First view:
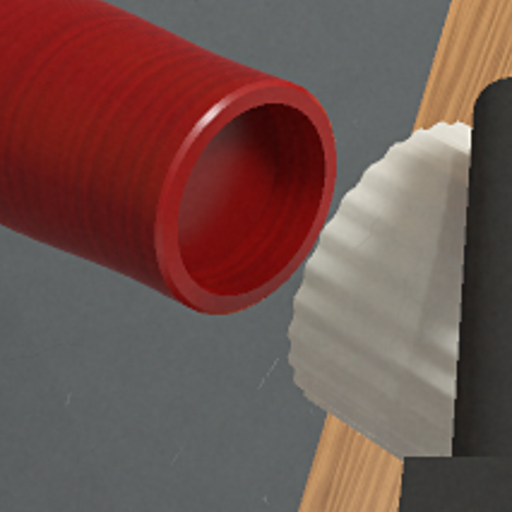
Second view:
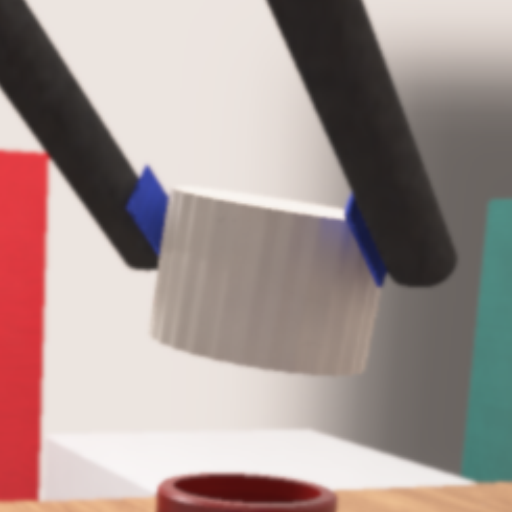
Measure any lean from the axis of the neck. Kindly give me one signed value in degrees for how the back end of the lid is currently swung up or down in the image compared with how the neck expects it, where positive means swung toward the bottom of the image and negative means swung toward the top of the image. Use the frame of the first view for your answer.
+6°
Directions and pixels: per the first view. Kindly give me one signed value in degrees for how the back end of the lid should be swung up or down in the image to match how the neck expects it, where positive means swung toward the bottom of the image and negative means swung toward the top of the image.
-6°
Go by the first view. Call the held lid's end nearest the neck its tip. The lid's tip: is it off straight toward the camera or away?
Toward, by 5°.
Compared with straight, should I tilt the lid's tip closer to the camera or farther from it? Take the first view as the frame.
Farther from the camera.
